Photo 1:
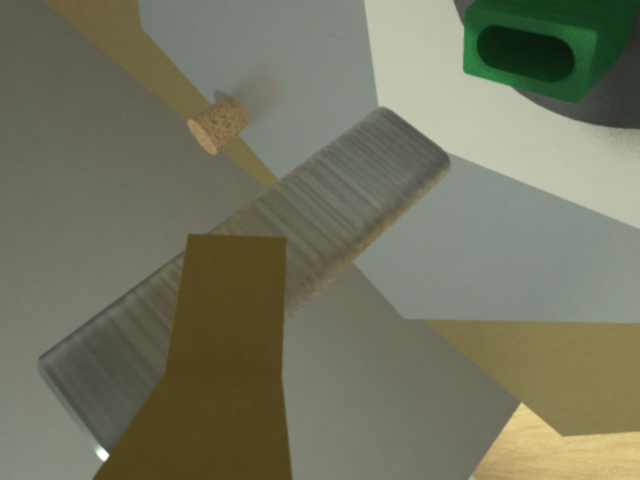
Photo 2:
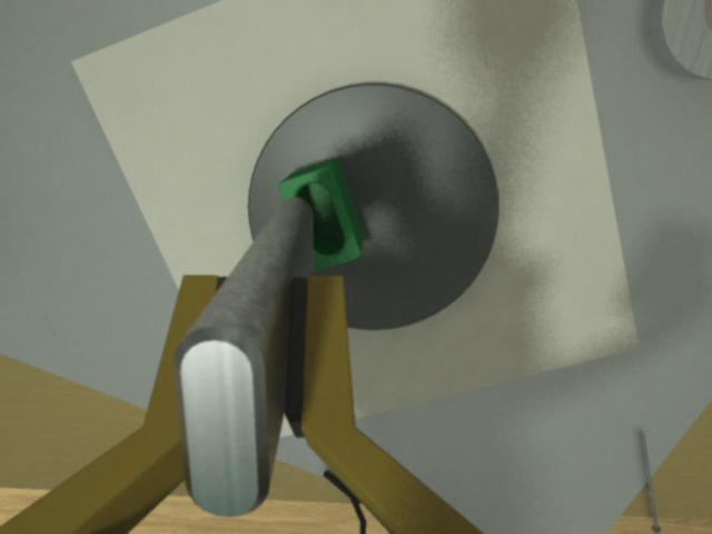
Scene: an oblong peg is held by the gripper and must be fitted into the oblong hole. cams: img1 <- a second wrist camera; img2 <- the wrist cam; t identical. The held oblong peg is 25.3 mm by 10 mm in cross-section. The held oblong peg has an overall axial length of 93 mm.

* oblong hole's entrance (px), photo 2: (320, 220)
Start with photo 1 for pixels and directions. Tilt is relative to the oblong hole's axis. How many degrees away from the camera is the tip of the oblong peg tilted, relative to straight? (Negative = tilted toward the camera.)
4°
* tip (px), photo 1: (412, 139)
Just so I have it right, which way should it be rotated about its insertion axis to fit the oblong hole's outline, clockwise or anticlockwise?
Anticlockwise
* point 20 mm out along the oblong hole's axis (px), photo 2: (312, 234)
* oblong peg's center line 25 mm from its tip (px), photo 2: (286, 264)
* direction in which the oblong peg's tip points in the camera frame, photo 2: [-0.02, -0.29, 0.96]
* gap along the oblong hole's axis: 42.5 mm
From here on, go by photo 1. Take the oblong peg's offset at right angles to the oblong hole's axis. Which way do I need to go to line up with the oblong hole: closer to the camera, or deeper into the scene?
Closer to the camera.
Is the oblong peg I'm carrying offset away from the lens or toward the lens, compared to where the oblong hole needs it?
It's offset away from the lens.
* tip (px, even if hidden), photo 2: (296, 240)
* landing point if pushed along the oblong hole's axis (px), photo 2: (315, 209)
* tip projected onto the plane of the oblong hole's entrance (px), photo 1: (504, 52)
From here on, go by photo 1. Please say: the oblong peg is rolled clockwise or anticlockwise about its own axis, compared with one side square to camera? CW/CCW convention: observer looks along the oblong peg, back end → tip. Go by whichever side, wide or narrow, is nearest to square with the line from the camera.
anticlockwise
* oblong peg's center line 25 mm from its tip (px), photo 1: (345, 194)
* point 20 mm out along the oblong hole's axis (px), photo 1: (479, 95)
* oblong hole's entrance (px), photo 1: (520, 55)
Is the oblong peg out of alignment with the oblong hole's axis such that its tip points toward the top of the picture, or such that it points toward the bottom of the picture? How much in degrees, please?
3 deg down
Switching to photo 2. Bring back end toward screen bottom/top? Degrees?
Toward screen bottom, 2°
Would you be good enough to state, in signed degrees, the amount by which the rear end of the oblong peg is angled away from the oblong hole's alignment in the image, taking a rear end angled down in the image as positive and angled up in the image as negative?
-2°
